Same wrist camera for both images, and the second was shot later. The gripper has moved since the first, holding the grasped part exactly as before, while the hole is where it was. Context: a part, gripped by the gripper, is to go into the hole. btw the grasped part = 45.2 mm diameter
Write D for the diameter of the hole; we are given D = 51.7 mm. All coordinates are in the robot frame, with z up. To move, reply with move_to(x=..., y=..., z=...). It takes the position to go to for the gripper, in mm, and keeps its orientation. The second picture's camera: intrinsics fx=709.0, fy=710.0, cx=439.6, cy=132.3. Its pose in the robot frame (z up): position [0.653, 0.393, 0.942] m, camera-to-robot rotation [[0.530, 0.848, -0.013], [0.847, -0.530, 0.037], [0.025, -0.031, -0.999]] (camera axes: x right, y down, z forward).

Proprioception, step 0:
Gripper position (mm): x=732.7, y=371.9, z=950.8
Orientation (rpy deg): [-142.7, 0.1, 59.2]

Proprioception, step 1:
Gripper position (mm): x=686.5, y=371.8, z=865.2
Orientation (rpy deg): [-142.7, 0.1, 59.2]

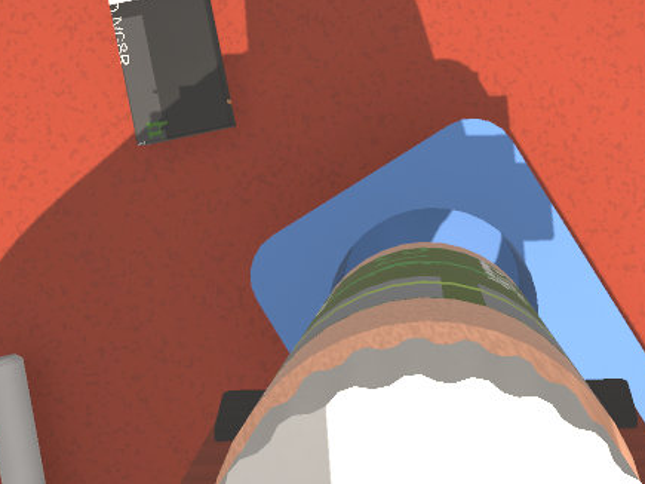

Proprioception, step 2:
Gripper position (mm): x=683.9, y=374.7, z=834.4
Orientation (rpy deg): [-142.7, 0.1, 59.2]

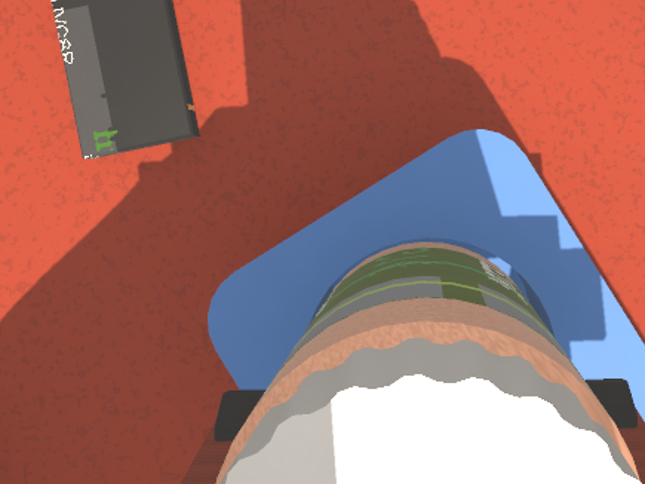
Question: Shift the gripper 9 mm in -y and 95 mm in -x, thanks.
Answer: move_to(x=588.9, y=365.7, z=834.4)
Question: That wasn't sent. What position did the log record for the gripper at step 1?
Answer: x=686.5, y=371.8, z=865.2
